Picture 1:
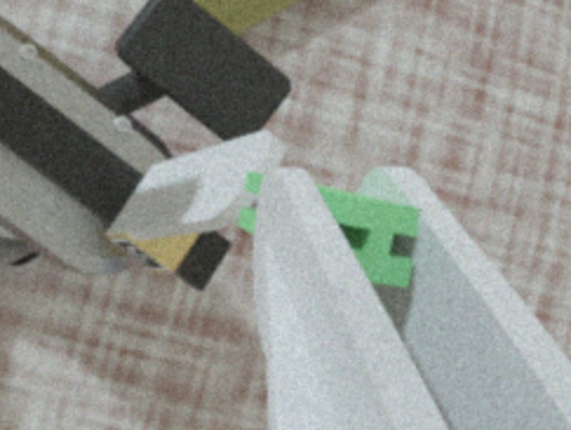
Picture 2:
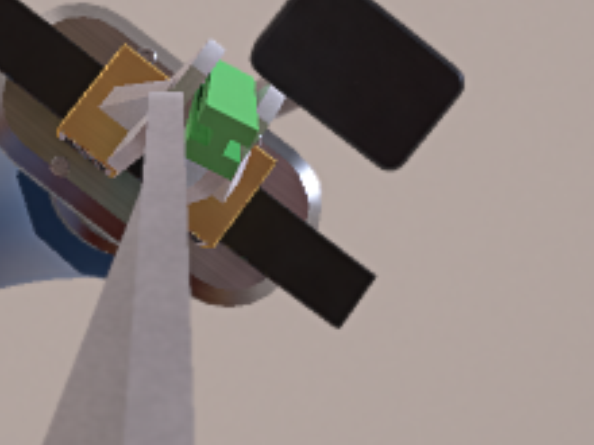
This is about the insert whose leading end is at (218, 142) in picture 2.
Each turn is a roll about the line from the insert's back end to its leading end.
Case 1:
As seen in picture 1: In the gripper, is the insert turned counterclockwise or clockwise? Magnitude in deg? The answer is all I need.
clockwise, 10°
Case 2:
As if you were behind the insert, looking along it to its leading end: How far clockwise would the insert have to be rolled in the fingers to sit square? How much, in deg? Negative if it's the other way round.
-10
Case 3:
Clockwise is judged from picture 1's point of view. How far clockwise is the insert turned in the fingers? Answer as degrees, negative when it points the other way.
10
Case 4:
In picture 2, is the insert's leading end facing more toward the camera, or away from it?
toward
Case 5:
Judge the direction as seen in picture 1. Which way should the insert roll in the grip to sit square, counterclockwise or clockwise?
counterclockwise
